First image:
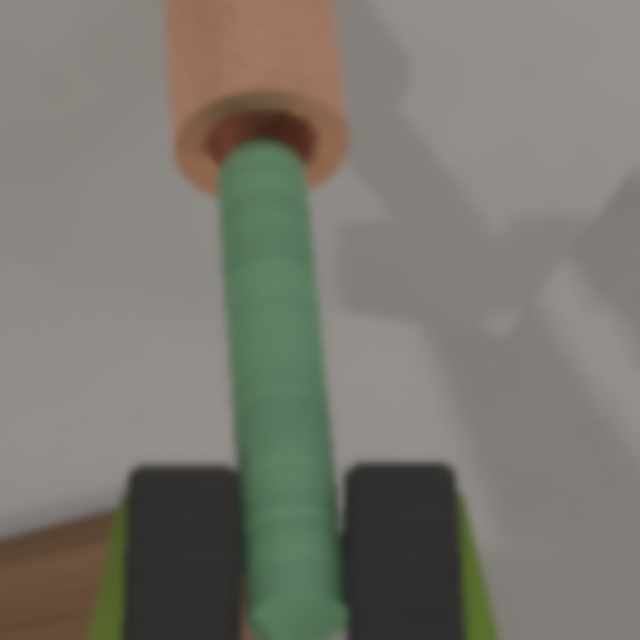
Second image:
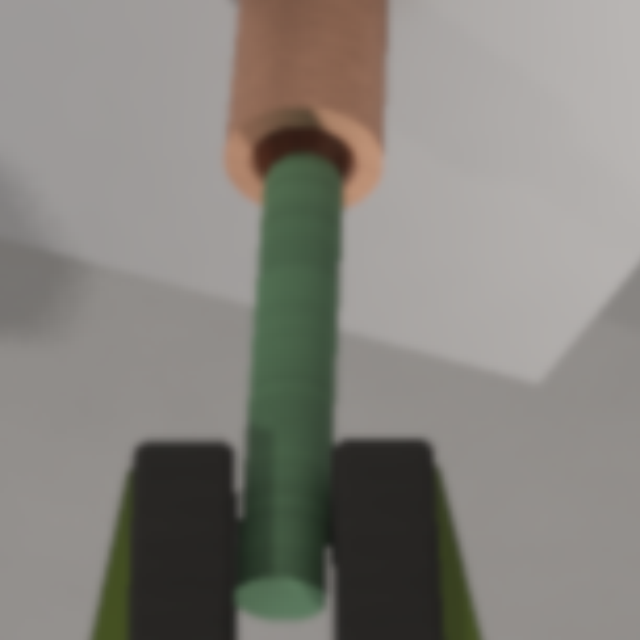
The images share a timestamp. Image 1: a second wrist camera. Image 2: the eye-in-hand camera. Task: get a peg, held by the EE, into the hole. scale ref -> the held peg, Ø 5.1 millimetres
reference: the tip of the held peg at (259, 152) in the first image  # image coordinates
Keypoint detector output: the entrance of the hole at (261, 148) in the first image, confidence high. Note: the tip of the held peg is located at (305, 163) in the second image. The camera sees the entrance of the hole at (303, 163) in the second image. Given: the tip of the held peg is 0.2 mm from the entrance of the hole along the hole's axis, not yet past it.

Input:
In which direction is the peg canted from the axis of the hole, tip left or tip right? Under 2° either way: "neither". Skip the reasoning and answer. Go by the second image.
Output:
neither

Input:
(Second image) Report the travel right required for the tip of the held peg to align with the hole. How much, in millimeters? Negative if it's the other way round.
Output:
-0.1

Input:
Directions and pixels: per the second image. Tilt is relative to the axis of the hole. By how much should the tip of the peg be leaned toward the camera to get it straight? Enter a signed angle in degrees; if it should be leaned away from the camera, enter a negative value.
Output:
-2.2°

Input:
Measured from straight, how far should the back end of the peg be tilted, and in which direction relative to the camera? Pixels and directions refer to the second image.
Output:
2.2°, toward the camera
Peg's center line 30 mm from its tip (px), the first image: (297, 611)
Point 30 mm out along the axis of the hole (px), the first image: (303, 617)
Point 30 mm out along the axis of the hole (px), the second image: (274, 579)
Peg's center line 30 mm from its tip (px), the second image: (281, 591)
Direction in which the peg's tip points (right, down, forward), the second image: [0.06, -0.87, 0.50]
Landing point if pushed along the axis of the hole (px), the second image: (305, 161)
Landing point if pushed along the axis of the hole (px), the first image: (259, 150)

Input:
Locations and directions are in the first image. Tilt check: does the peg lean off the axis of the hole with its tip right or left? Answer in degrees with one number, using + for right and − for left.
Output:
0.3
